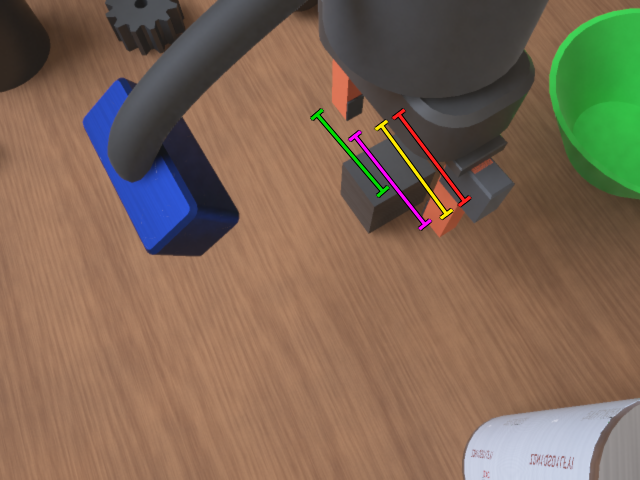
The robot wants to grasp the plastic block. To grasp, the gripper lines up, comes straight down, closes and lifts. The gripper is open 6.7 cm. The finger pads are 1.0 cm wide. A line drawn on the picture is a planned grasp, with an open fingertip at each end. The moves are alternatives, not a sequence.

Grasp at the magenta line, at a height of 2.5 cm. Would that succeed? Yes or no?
Yes

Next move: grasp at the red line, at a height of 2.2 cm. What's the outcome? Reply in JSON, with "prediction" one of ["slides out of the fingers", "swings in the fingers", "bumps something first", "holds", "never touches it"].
{"prediction": "never touches it"}

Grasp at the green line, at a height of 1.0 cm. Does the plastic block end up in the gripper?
No
